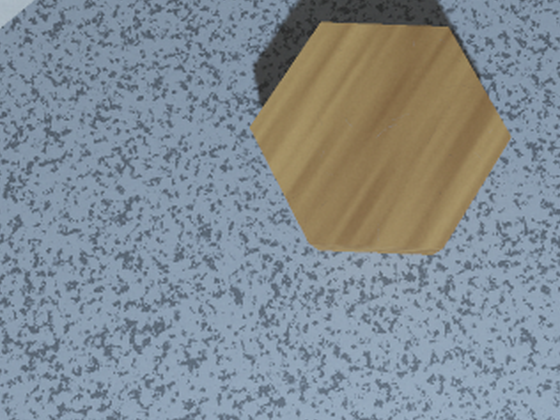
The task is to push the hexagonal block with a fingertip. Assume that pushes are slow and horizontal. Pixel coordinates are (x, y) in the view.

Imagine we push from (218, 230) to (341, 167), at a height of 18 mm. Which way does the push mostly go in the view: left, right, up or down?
right

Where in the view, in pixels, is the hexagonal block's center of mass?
(380, 145)

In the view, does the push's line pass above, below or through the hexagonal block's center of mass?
Through it

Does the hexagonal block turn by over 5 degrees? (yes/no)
no
